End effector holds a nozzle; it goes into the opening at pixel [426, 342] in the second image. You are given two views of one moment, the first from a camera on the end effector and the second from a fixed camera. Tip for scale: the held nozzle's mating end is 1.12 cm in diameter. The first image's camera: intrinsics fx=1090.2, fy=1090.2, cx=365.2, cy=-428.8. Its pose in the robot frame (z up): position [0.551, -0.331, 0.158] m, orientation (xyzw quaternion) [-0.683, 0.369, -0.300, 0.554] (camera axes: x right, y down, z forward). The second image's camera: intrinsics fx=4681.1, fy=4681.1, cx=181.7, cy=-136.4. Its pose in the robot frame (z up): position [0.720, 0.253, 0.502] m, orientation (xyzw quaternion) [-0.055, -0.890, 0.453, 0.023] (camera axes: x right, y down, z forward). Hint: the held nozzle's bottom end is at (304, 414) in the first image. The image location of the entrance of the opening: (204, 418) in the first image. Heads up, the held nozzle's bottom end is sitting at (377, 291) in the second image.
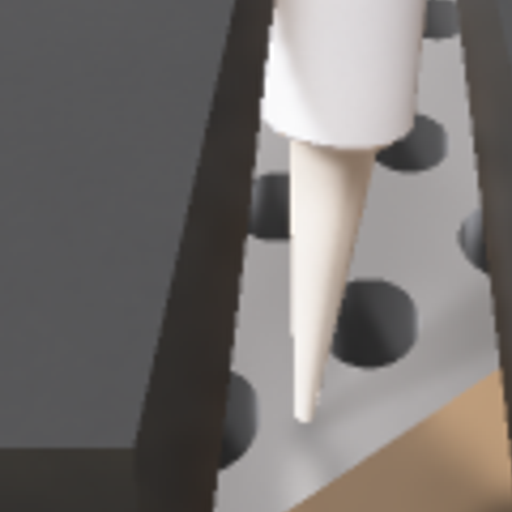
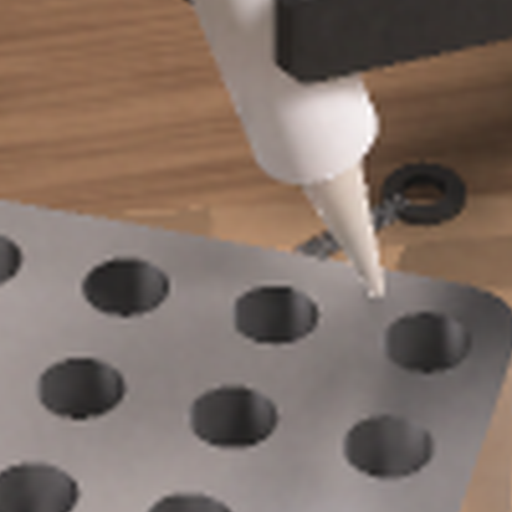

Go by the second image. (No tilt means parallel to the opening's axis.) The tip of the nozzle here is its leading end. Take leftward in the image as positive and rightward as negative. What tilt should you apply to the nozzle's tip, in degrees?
16°
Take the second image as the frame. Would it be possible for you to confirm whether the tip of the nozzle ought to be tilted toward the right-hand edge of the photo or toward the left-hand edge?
It ought to be tilted toward the left-hand edge.
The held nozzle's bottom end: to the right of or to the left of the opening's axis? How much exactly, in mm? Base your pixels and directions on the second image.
7.4 mm left
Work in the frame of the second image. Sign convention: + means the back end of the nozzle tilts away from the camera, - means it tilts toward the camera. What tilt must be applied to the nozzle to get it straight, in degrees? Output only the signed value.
+7
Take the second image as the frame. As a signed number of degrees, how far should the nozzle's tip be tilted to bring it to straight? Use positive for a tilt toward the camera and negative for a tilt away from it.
+7°
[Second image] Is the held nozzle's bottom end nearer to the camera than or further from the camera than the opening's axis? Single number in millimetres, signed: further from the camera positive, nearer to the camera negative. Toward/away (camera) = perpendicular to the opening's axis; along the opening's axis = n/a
9.3
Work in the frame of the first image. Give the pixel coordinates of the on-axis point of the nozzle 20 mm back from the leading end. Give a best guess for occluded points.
(323, 235)
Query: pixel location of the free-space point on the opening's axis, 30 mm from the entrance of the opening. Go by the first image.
(195, 198)
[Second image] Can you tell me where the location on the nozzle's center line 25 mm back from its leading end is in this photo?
(332, 179)
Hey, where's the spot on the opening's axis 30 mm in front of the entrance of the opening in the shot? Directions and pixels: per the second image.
(430, 187)
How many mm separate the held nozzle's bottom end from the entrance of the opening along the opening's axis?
1.7 mm
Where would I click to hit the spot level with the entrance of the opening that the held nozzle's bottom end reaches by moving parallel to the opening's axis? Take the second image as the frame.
(377, 299)
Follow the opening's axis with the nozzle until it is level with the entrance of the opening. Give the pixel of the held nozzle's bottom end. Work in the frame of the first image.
(304, 426)
